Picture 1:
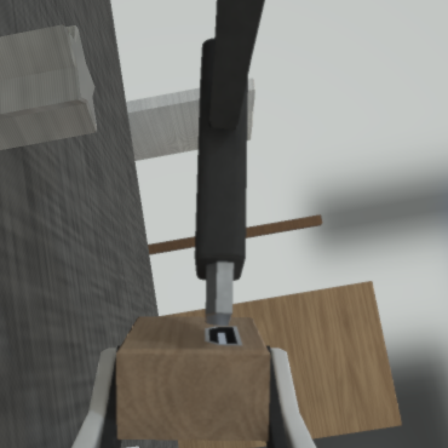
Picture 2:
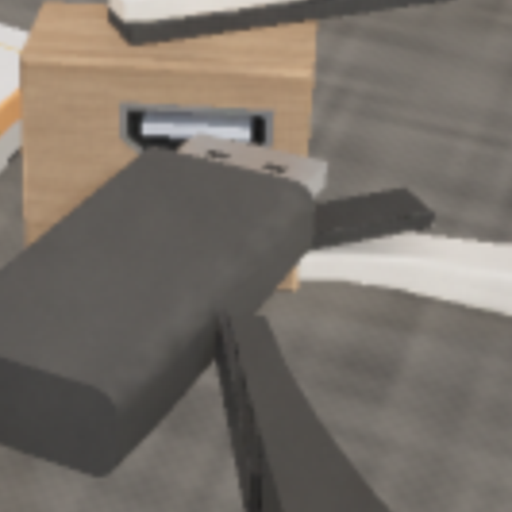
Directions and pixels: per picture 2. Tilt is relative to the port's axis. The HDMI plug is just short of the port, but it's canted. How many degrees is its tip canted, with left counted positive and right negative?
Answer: -20°

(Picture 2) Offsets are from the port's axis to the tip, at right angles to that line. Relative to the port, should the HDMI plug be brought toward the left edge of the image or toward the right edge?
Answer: It should be brought toward the left edge.

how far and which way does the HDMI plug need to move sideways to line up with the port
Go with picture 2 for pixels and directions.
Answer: 7.1 mm left

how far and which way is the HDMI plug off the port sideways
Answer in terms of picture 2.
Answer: 7.1 mm right
